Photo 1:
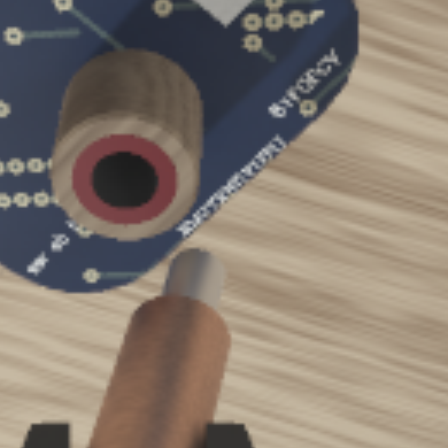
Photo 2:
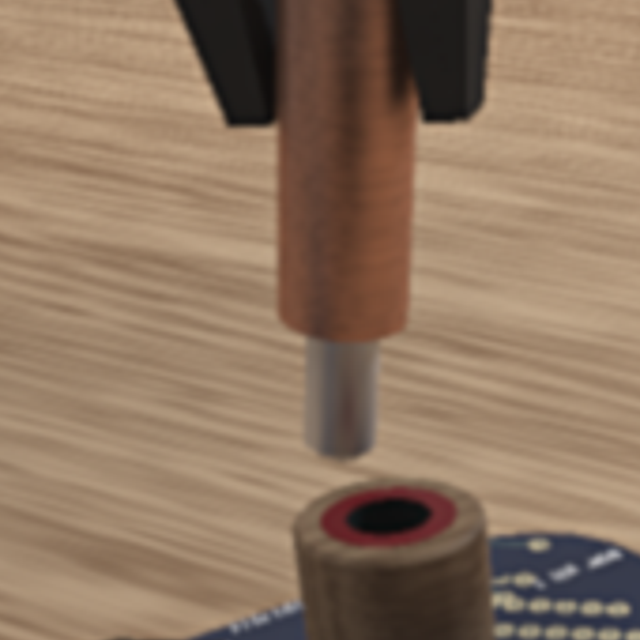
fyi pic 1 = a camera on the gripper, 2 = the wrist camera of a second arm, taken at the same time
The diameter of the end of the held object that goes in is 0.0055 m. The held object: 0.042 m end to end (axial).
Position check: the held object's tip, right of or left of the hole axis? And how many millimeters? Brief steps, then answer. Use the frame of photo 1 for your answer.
Tip at (198,267), hole at (124,180)
Gap along the axis ≈ 0.4 mm
Pushed straight in, it lands at (199,264)
Its miss has a component of 80.3 px right
Scale that way ≈ 10.52 px/mm
Offset = 80.3 / 10.52 = 7.6 mm
=> right, 7.6 mm

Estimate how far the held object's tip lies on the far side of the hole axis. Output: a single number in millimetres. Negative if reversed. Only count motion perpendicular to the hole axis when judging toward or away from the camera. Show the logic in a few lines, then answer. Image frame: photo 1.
Photo 1: tip at (198,267), hole at (124,180)
Photo 2: tip at (340,450), hole at (388,516)
Let g be the gap along the axis, d the offset away from photo 1's camera, and s the offset to the right in photo 1
s ≈ 7.6 mm
In photo 1 it looks 7.3 mm out along the axis: 0.55 g + 0.83 d - 0.05 s = 7.3
In photo 2 it looks 5.3 mm out along the axis: 0.9 g + 0.39 d + 0.18 s = 5.3
Solving: g = 0.5 mm, d = 8.9 mm
=> 8.9

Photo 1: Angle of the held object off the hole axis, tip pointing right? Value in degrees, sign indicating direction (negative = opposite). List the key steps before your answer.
Tip at (198,267)
20 mm back along its center line: (160,401)
If it were straight, that would be at (193,407)
The difference has a component of 33.2 px left
At about 11.63 px/mm, that's 33.2 / 11.63 = 2.9 mm
Its back end leans asin(2.9 / 20) = 8° that way, so its tip points right
=> 8
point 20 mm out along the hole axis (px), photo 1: (108,317)
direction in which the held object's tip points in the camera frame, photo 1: [0.20, -0.66, 0.72]
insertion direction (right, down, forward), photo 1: [0.06, -0.69, 0.72]
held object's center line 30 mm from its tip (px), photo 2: (348,50)
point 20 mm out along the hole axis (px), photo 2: (360,243)
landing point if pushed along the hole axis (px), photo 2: (340,455)

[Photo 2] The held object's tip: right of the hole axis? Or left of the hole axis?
left

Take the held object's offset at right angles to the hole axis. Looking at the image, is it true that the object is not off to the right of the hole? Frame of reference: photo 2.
Yes

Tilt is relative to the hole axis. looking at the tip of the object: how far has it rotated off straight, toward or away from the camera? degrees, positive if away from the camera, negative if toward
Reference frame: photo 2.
+4°

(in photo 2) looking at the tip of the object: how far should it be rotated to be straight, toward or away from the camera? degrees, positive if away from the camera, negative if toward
-4°
